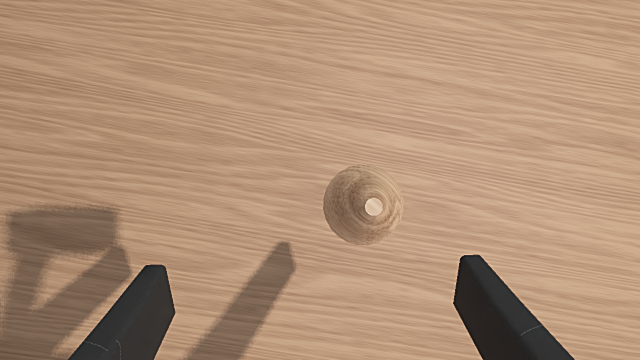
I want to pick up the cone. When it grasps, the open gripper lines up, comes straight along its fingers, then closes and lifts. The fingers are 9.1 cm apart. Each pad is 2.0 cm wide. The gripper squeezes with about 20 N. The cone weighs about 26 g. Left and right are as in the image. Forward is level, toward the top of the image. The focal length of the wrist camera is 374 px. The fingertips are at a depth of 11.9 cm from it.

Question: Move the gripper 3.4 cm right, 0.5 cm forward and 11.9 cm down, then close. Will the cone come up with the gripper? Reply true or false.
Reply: false

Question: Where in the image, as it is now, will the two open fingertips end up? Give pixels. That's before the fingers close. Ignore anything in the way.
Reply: [296, 234] and [437, 230]
